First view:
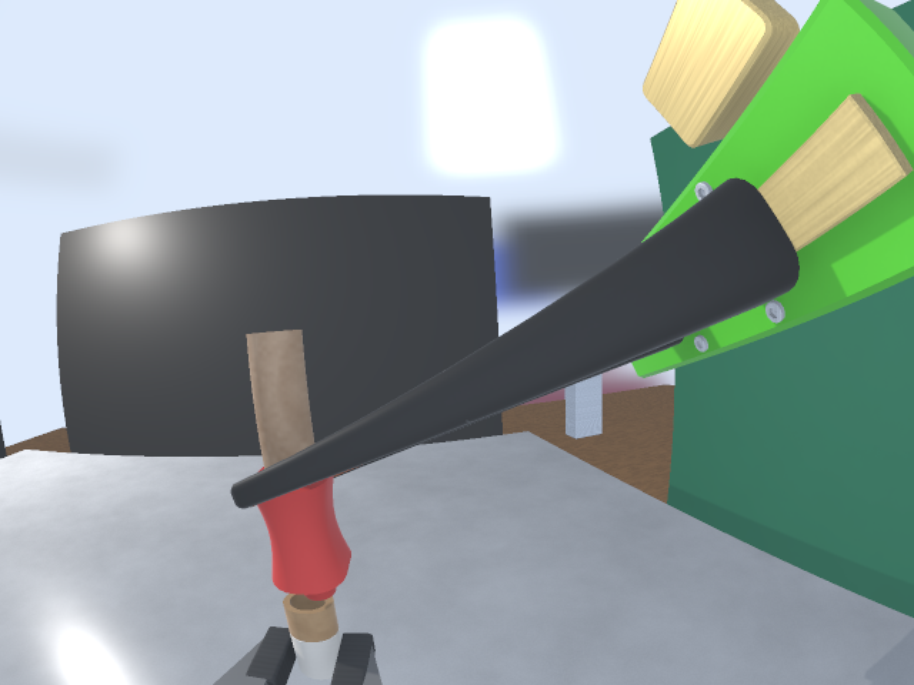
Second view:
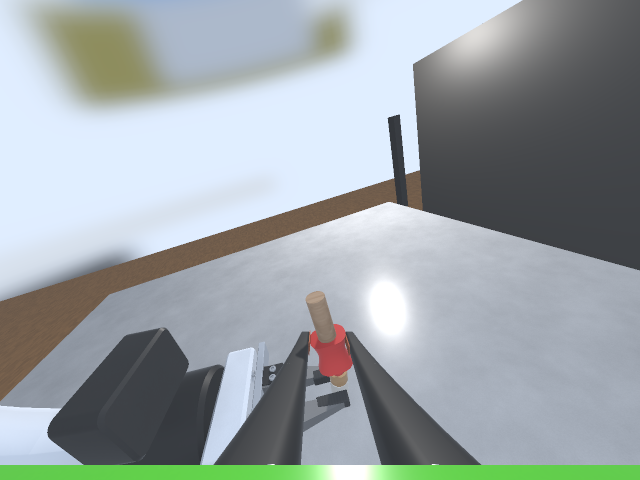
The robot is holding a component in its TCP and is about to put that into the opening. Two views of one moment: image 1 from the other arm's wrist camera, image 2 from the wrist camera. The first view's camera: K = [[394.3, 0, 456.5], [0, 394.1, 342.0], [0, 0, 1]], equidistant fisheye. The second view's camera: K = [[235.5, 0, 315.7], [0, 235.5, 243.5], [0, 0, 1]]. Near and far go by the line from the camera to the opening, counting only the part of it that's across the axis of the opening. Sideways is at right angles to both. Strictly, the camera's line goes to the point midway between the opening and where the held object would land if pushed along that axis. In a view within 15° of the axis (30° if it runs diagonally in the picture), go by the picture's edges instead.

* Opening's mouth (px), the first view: (308, 600)
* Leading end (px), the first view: (320, 591)
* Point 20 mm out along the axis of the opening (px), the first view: (297, 533)
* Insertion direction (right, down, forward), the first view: [0.04, 1.00, -0.09]
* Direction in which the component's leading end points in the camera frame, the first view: [0.07, 1.00, 0.05]
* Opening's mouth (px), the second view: (337, 369)
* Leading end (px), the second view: (338, 371)
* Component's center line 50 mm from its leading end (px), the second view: (321, 317)
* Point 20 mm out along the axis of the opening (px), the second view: (335, 350)
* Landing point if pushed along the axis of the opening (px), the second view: (338, 374)
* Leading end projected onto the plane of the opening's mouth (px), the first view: (322, 602)

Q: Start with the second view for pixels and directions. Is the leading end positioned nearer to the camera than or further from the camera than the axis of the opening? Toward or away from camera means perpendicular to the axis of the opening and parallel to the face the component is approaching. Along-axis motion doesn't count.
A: Nearer

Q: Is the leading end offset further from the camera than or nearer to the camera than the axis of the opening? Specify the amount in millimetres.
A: Nearer, 4 mm

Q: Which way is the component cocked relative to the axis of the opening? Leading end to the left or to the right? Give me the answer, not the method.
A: Right

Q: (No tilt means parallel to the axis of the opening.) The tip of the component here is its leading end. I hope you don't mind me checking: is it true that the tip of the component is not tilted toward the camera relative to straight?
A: No

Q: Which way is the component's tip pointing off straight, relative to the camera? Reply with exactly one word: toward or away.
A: toward
